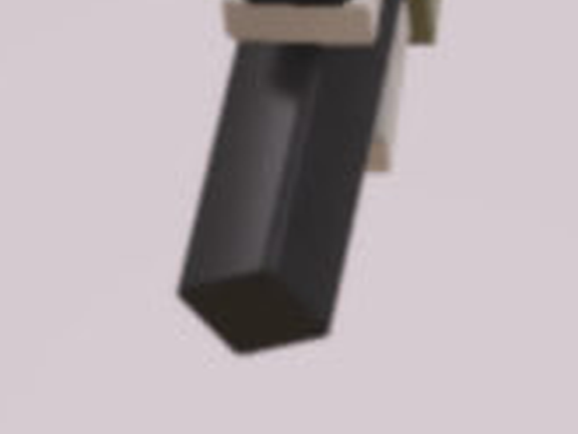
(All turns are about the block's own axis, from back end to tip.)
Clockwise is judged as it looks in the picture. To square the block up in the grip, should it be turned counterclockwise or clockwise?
Clockwise
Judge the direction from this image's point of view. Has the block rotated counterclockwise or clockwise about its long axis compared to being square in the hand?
Counterclockwise
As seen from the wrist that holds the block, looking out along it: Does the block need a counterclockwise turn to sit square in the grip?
Yes
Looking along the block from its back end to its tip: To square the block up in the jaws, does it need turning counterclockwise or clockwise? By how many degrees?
Counterclockwise, 28°
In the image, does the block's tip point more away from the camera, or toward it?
Toward
